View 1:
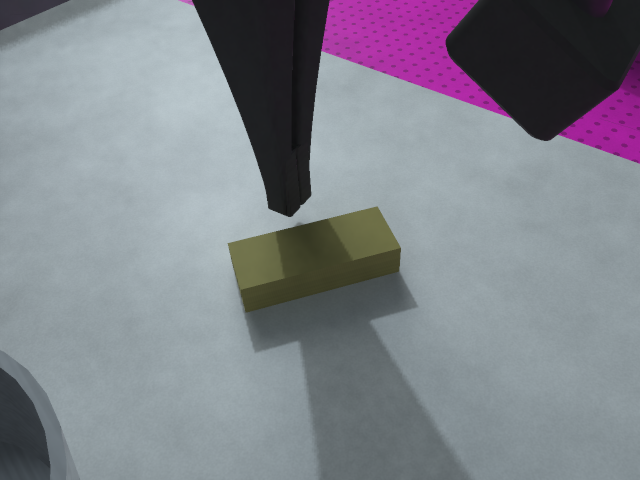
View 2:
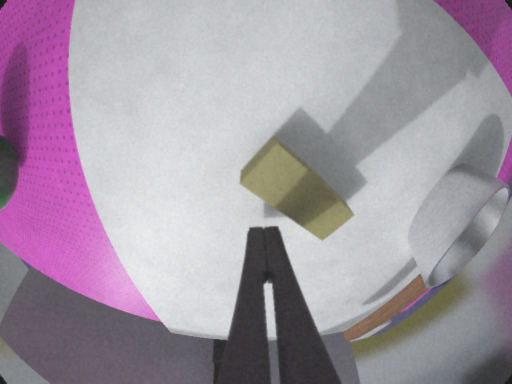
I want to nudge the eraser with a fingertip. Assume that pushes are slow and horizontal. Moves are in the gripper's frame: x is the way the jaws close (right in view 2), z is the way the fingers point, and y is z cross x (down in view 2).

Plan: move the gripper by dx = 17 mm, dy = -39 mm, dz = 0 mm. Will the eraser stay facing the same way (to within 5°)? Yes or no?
No
